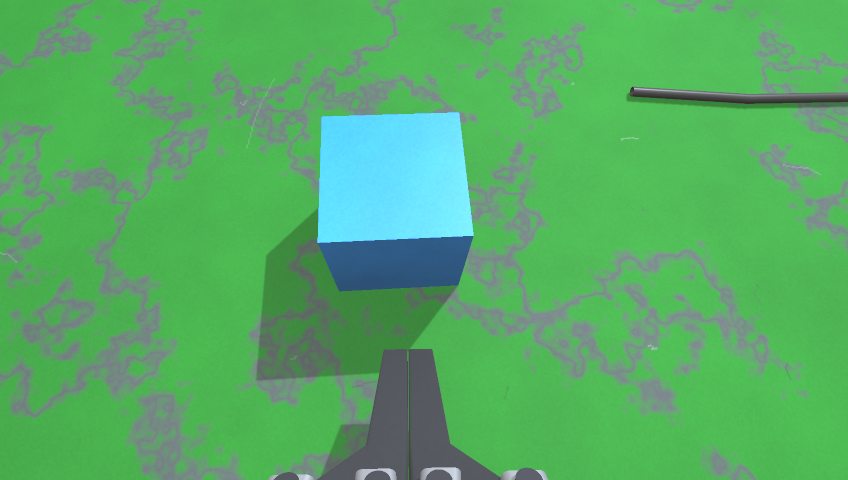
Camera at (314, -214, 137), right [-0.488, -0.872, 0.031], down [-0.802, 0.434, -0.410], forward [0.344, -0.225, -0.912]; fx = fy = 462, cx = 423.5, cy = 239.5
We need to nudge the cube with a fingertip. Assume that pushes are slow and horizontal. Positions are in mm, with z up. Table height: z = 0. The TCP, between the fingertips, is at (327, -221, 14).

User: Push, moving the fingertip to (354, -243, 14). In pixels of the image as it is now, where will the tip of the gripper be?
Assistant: (432, 258)

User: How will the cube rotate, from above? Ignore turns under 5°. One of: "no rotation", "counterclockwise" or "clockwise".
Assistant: counterclockwise

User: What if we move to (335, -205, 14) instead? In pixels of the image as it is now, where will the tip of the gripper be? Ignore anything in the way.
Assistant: (339, 383)

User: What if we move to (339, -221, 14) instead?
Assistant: (386, 343)
